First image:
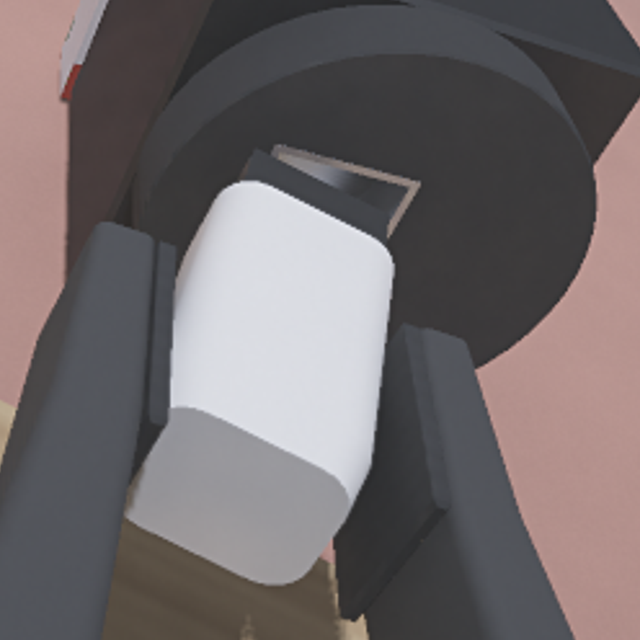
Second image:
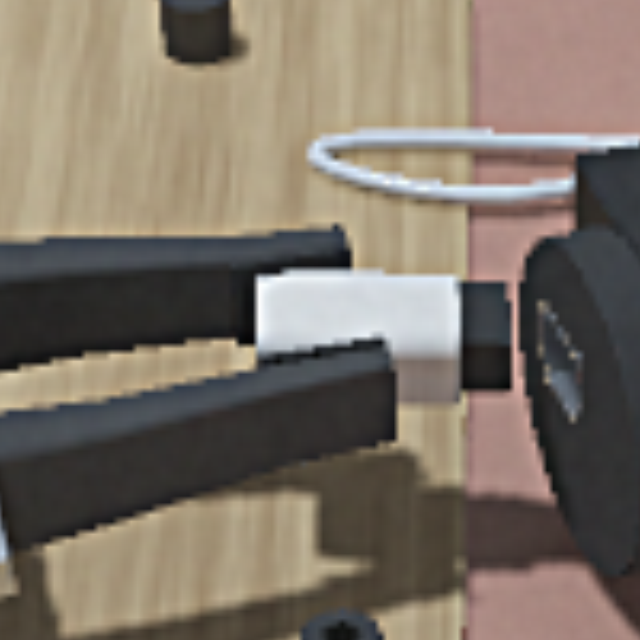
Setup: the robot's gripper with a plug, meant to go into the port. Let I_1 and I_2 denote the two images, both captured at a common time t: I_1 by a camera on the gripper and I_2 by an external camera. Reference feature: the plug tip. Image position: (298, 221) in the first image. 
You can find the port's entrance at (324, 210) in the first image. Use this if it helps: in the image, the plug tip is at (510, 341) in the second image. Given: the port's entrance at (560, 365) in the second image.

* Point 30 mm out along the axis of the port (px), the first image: (364, 373)
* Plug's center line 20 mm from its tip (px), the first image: (275, 313)
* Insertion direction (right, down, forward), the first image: [-0.11, -0.54, 0.83]
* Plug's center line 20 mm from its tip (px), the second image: (408, 340)
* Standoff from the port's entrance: 8 mm
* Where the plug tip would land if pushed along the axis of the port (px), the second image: (548, 333)
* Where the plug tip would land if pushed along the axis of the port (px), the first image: (290, 182)

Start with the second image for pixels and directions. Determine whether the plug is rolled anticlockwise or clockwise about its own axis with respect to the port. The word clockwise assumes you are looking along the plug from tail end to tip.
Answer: Clockwise

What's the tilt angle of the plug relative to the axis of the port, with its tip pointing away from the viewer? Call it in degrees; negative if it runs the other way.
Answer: -13

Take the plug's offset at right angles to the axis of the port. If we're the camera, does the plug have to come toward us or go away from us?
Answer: toward us
